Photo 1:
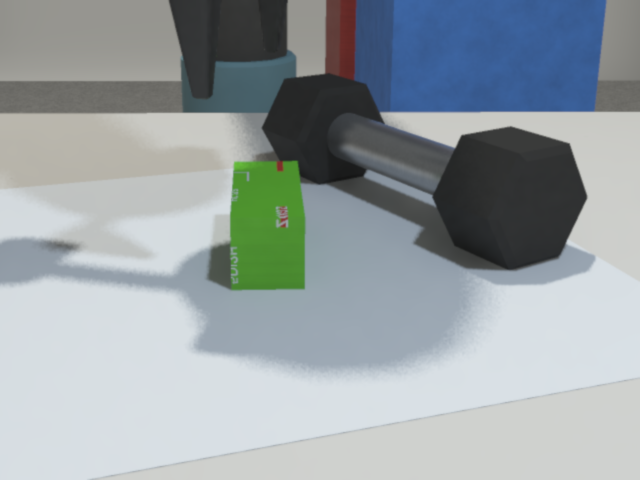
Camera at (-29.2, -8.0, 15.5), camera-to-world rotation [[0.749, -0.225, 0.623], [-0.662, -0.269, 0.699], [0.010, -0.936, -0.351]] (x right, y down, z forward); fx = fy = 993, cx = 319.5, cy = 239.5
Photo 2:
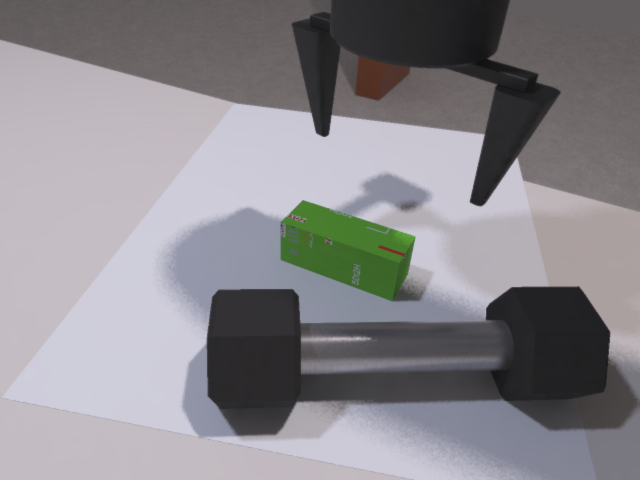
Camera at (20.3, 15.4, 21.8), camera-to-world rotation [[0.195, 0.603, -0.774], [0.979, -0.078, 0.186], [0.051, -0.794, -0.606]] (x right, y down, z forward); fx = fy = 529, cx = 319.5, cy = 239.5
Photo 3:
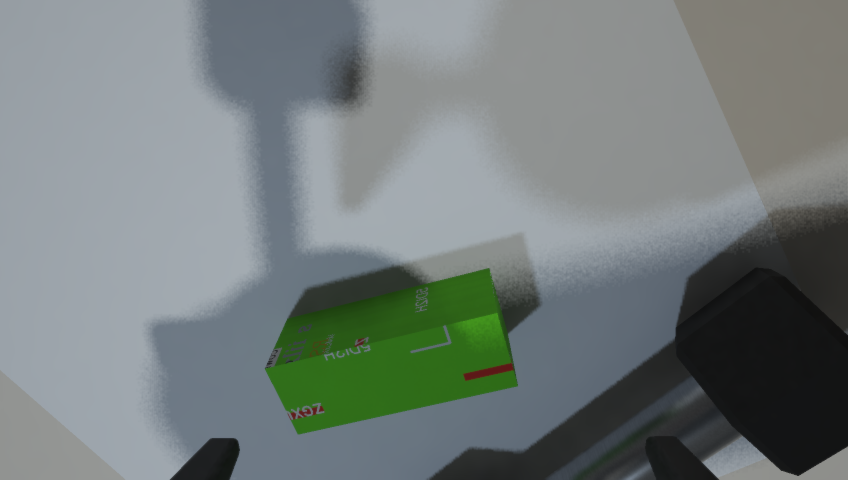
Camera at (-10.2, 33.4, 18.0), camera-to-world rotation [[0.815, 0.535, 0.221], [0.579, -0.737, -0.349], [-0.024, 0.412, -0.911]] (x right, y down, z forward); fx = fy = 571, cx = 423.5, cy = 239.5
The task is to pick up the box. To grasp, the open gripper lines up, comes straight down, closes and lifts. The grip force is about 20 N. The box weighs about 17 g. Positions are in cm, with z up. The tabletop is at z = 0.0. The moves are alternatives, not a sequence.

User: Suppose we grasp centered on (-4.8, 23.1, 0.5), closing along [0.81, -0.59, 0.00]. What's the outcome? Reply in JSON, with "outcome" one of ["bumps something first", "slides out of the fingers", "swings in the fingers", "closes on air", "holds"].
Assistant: {"outcome": "holds"}

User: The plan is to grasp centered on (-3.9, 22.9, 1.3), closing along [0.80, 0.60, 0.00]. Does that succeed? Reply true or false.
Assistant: true

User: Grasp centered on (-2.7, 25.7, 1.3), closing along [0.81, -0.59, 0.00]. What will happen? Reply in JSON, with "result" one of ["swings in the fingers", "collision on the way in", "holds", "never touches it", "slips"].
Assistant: {"result": "holds"}

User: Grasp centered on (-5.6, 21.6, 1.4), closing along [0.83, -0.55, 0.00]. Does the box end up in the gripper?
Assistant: Yes

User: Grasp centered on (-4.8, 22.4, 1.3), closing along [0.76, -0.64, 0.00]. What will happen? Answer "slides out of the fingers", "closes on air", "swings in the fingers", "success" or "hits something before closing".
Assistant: success

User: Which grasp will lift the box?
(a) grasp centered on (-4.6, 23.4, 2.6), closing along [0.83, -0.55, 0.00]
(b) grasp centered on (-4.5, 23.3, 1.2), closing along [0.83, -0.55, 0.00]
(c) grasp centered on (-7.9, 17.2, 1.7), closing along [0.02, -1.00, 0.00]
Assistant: (b)
